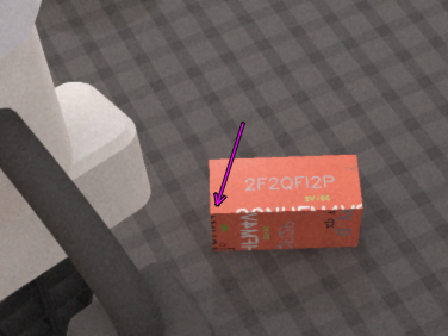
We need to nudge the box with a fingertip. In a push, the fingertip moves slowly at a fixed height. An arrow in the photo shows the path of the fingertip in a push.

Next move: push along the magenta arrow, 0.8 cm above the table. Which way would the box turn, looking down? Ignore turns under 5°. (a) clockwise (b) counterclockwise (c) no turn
b
